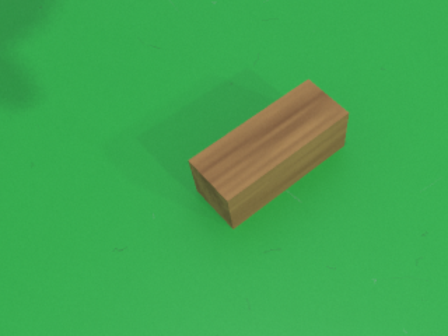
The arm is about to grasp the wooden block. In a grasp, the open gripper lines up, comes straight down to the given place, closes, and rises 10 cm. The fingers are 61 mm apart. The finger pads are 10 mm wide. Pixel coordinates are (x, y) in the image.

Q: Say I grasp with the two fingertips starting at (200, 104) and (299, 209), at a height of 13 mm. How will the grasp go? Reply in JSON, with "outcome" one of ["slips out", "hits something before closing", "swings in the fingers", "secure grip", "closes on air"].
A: {"outcome": "secure grip"}
